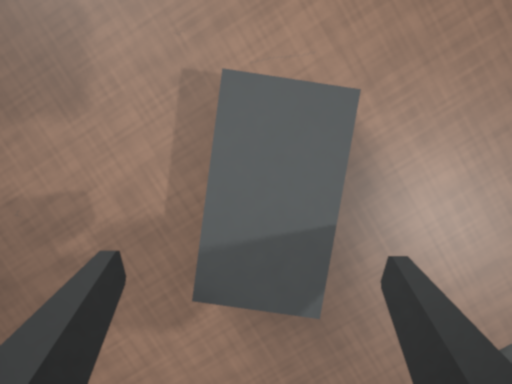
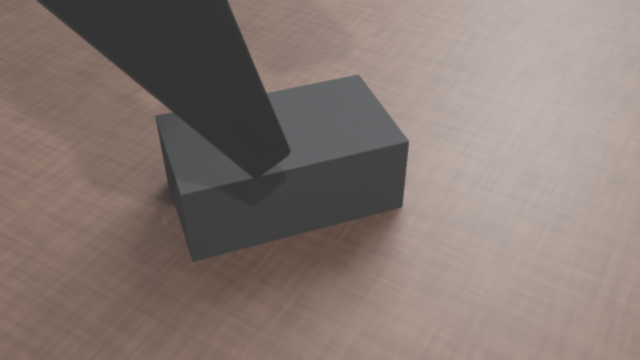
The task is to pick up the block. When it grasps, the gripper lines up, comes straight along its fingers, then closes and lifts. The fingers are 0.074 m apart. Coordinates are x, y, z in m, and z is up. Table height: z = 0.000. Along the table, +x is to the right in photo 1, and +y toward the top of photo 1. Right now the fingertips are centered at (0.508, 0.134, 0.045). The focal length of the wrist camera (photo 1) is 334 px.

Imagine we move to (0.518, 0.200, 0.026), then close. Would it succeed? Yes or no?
No

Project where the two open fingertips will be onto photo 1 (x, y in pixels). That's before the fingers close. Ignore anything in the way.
(168, 43) and (402, 48)

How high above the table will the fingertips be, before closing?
0.026 m
